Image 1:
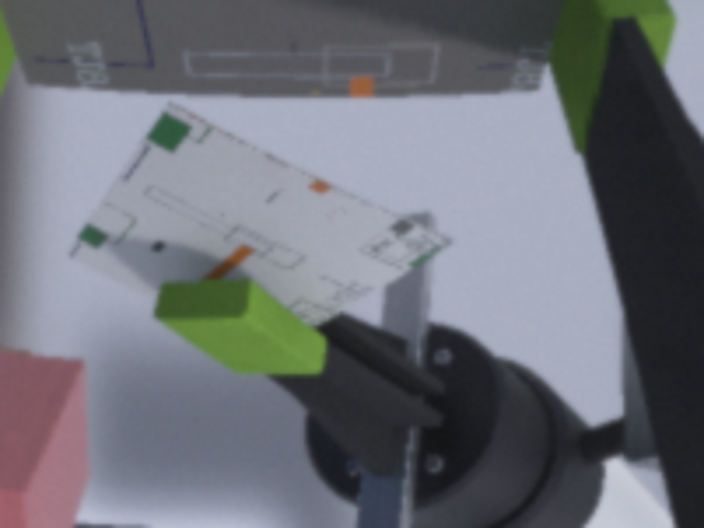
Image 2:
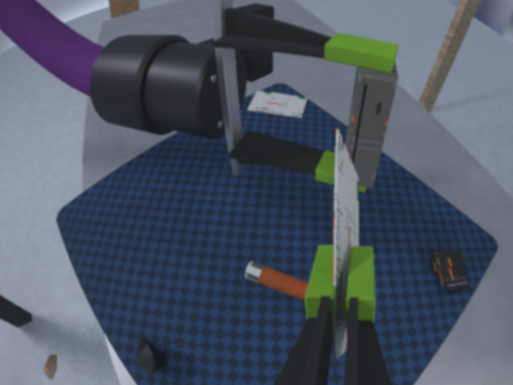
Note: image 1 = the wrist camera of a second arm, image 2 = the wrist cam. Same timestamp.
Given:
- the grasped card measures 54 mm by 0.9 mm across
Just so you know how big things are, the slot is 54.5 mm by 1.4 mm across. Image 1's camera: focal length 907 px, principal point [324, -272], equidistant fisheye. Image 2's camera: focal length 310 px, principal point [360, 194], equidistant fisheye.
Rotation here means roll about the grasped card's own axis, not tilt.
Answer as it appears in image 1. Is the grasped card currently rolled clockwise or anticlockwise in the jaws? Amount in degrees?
8° clockwise
